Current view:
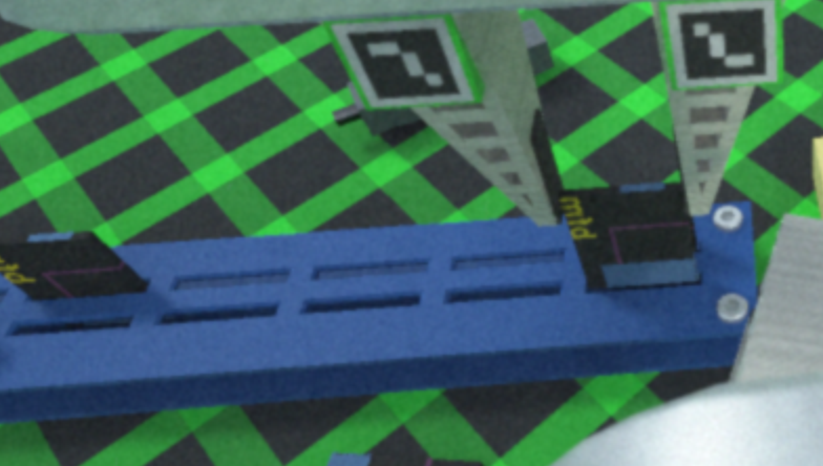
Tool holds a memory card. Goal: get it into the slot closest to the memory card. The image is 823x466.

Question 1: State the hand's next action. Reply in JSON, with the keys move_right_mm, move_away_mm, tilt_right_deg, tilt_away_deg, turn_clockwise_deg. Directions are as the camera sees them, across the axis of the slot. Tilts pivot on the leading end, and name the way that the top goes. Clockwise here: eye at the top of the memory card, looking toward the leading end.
{"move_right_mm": 0.0, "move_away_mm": 0.0, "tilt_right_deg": 0, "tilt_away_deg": 0, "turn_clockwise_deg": 0}
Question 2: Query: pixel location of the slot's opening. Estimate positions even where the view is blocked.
(644, 281)
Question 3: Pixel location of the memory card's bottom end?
(643, 281)
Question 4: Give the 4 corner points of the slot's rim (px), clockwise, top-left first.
(588, 280), (699, 272), (699, 282), (587, 291)
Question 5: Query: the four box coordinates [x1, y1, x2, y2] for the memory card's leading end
[589, 273, 697, 289]
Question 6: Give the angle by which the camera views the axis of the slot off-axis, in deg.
35
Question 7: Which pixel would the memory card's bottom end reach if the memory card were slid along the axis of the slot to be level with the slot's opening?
(643, 281)
